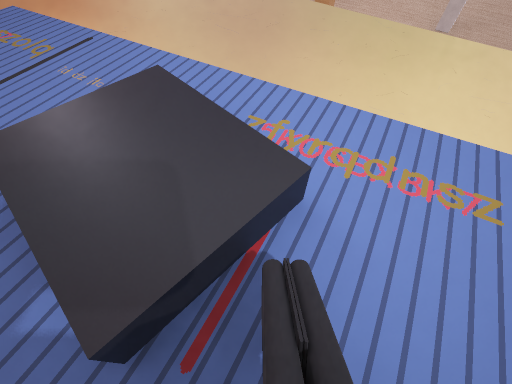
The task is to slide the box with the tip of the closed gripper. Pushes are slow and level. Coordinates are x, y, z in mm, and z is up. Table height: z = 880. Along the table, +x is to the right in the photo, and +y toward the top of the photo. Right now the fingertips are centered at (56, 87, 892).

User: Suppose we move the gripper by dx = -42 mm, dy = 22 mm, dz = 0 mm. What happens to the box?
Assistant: It slides, and turns clockwise by about 10° (seen from above).
